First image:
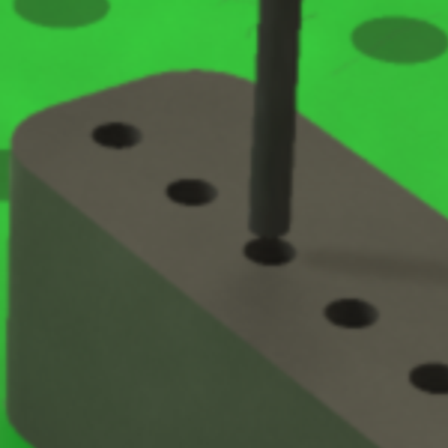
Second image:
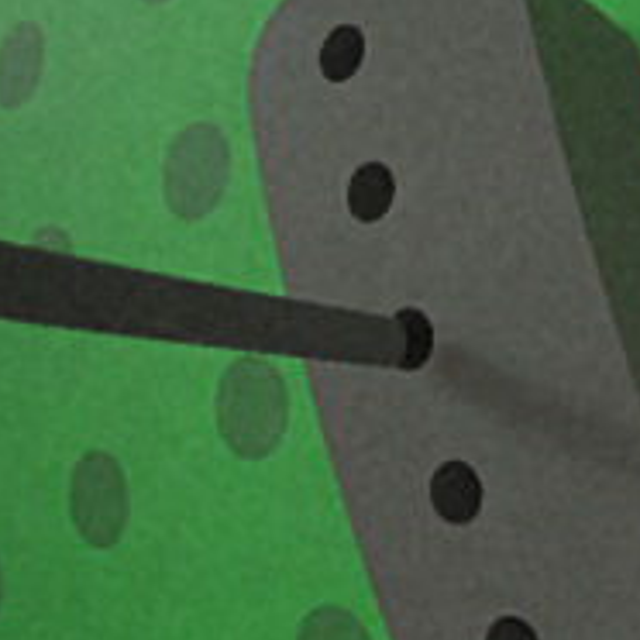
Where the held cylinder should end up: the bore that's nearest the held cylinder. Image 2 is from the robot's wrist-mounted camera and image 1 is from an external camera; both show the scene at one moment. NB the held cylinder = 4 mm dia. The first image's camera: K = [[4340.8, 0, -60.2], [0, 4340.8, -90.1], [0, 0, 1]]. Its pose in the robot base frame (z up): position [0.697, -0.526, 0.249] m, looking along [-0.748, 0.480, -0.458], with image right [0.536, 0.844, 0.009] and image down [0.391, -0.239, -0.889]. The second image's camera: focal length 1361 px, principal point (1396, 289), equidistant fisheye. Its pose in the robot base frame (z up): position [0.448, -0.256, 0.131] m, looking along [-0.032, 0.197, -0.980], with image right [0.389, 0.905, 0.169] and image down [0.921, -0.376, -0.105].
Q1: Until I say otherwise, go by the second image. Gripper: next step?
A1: It's lined up and straight, so guide it straight in.
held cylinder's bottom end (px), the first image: (268, 229)
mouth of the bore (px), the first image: (269, 251)
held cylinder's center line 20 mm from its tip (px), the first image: (278, 43)
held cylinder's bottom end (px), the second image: (387, 342)
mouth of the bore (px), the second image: (408, 339)
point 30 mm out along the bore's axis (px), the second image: (175, 302)
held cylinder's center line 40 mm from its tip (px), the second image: (34, 286)
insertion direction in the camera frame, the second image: [-0.17, 0.11, 0.98]
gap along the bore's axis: 3 mm
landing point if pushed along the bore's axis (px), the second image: (405, 344)
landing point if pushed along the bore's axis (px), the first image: (267, 254)
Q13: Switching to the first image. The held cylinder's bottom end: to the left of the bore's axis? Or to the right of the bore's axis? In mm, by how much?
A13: 0 mm
